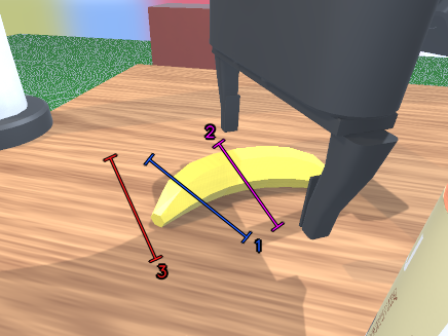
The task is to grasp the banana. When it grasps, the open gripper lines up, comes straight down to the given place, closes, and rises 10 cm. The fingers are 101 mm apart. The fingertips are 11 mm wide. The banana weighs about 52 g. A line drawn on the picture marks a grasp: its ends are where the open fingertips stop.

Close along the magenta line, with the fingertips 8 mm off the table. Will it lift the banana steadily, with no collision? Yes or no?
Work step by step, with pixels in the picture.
Open fingertips: (218, 143) and (277, 226)
Way in: clear.
The fingers overlap it by 17 mm from their tips.
Width at the pads: 29 mm
Once gripped, the pads press on it head-on.
Weight: about 52 g
Center of mass: (243, 175), 6 mm horizontally from the middle of where it's gripped
The pads can hold that.
Answer: Yes
